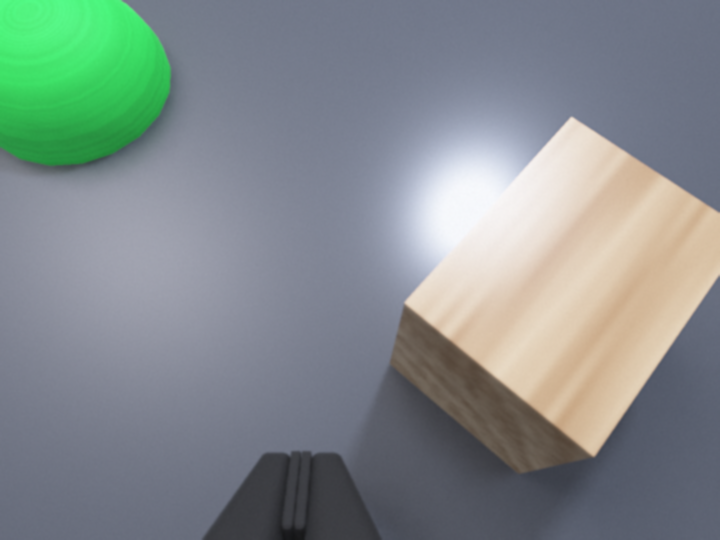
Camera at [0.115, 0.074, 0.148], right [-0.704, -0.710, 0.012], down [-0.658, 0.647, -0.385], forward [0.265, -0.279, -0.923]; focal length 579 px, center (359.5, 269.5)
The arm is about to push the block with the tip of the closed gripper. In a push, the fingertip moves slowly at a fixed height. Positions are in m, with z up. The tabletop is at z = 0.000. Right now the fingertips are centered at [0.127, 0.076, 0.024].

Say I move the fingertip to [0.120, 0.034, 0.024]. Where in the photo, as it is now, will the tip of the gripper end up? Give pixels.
[470, 356]

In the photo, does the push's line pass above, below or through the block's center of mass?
Through it

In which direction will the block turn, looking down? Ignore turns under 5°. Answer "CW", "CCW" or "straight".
straight
